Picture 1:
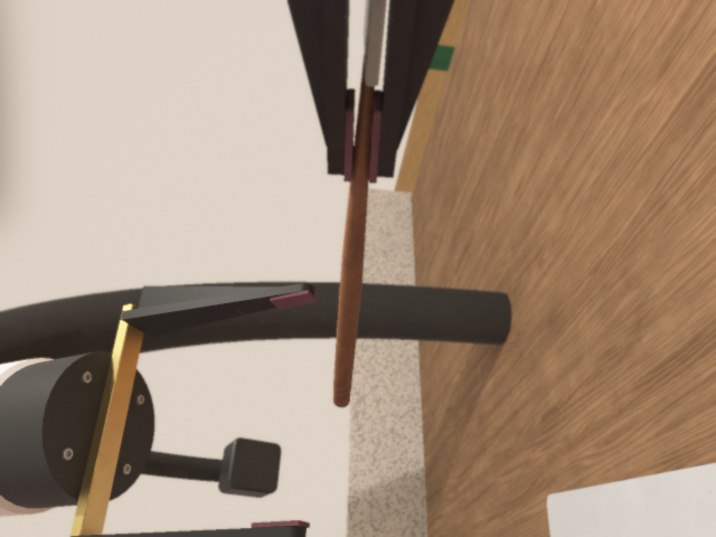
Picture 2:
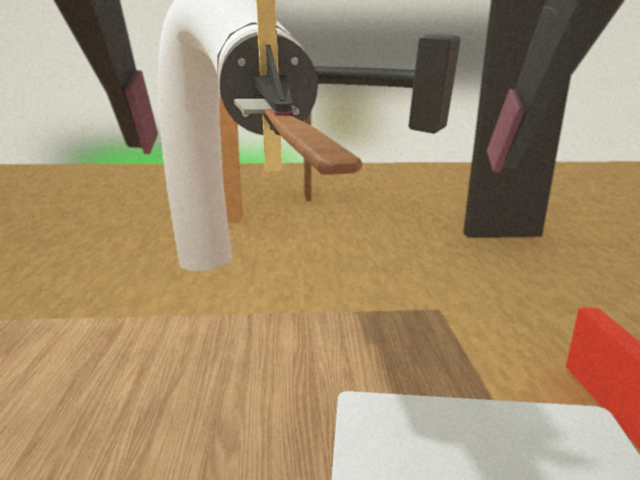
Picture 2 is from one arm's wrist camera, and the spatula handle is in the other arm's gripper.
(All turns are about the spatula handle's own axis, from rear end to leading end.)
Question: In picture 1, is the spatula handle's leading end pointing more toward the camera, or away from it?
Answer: away

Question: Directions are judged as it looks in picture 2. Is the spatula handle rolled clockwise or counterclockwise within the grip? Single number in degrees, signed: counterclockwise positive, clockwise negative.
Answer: -2
